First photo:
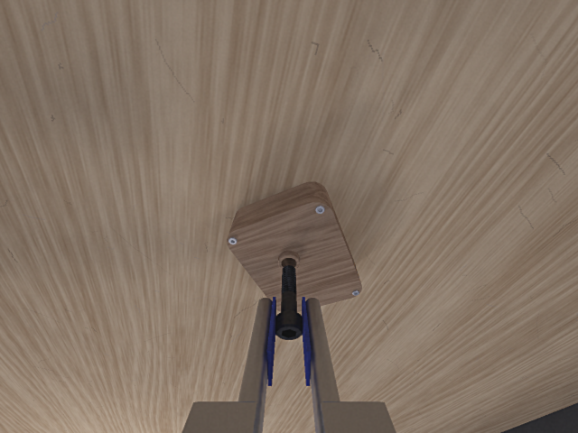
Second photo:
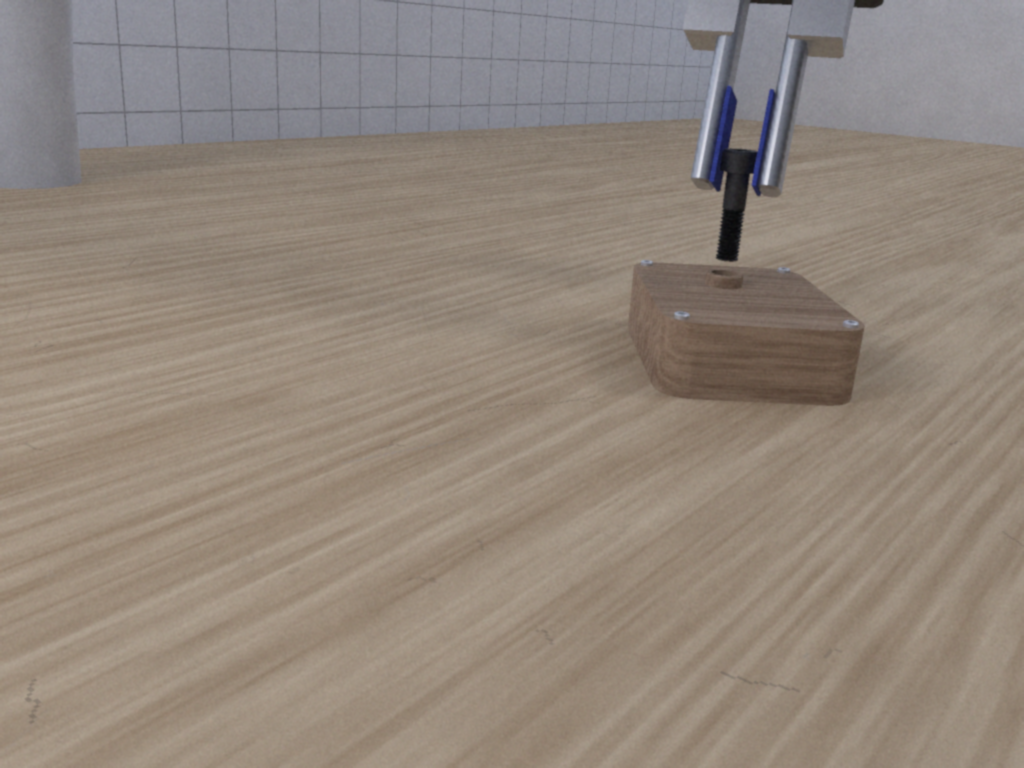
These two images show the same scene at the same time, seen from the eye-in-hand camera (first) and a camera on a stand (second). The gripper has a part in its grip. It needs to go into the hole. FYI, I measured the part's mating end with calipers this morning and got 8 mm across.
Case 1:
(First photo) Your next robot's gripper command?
It's lined up and straight, so slide it straight in.
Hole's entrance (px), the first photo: (288, 263)
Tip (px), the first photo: (289, 269)
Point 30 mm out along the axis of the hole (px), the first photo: (288, 309)
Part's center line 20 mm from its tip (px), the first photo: (289, 300)
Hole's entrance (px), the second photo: (724, 272)
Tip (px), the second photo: (726, 259)
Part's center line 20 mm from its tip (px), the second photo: (734, 201)
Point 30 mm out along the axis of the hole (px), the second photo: (736, 185)
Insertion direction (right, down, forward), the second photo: [-0.06, 0.94, 0.34]
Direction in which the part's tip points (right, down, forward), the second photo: [-0.06, 0.94, 0.34]
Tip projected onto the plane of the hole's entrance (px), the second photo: (724, 272)
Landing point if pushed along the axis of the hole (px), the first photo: (288, 263)

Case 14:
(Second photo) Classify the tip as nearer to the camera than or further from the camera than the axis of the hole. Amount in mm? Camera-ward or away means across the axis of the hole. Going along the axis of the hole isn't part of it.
0.1 mm nearer
